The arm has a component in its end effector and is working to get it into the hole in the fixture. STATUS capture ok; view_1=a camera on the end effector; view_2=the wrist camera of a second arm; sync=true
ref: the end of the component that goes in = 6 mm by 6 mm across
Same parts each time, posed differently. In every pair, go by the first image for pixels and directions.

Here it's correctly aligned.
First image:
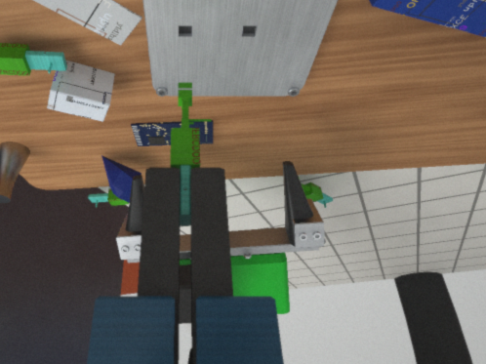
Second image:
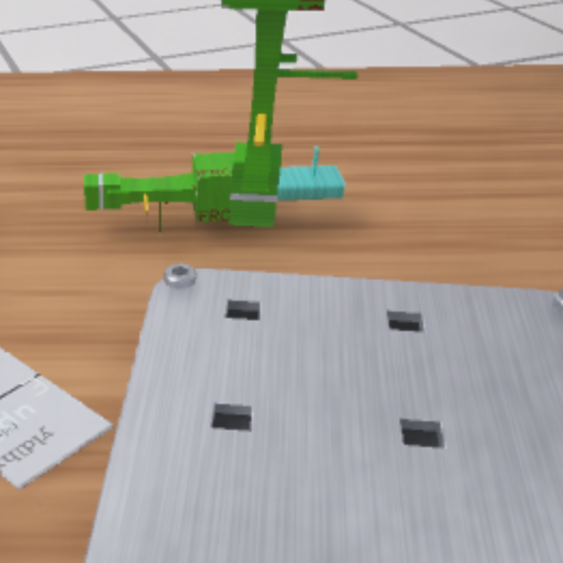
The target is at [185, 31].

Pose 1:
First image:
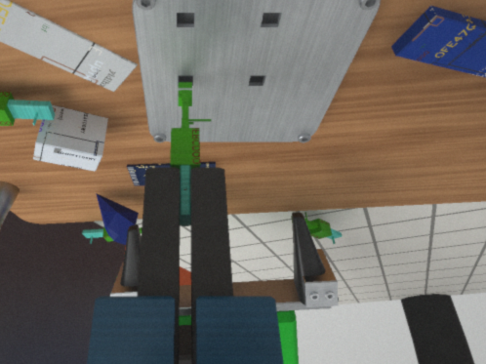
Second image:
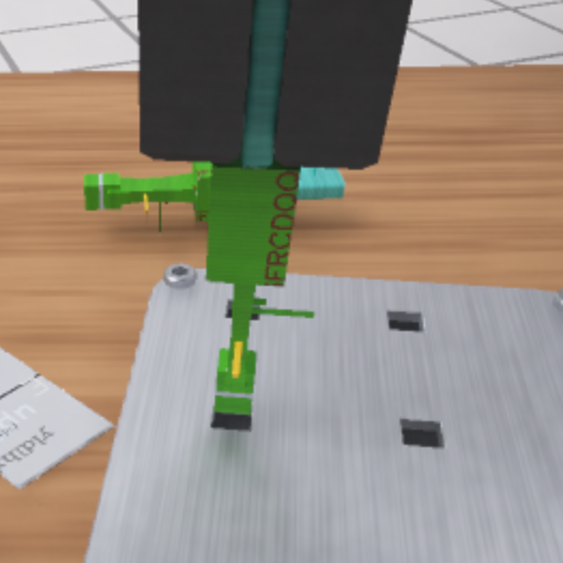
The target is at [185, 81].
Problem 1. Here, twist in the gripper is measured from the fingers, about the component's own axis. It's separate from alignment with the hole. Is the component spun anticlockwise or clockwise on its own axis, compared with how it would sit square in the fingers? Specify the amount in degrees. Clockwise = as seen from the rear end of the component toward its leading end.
0 deg

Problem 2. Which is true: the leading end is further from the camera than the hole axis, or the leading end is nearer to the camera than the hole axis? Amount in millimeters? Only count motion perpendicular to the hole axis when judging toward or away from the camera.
0 mm

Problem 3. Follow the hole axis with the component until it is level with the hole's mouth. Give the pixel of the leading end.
[185, 81]

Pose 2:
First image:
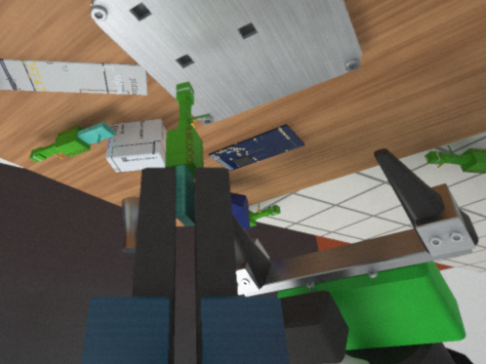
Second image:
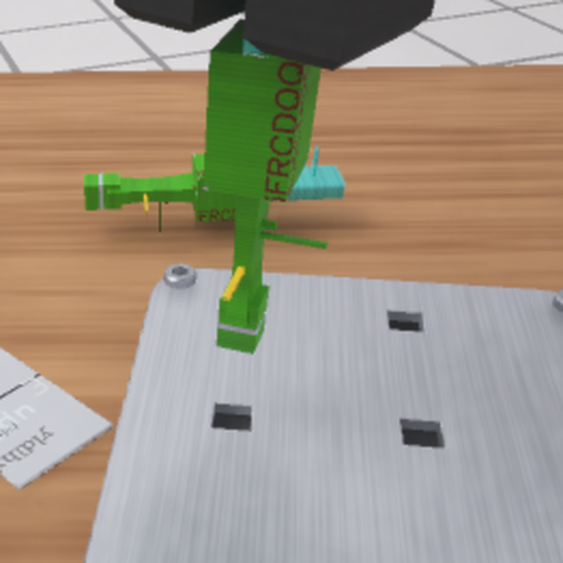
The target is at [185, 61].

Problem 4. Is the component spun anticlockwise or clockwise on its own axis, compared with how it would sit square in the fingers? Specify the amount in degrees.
Anticlockwise, 21 deg

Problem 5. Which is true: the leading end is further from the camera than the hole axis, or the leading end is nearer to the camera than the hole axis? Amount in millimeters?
0 mm

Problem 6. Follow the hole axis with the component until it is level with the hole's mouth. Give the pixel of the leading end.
[185, 61]

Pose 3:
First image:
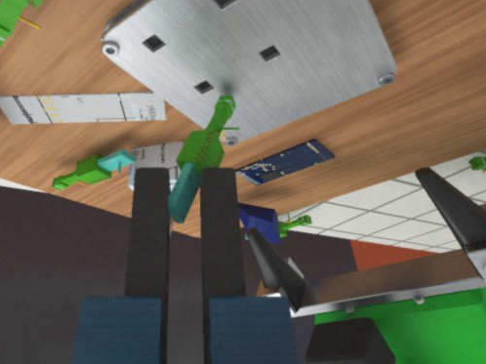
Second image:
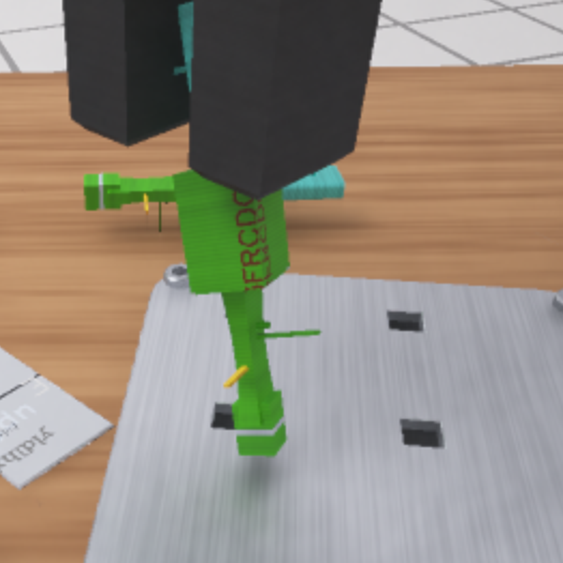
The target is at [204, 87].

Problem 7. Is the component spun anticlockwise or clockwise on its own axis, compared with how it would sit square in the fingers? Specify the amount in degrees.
Anticlockwise, 21 deg

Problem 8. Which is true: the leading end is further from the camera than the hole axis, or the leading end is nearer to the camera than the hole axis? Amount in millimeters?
Further, 6 mm

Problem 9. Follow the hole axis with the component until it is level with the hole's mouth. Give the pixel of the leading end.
[227, 94]
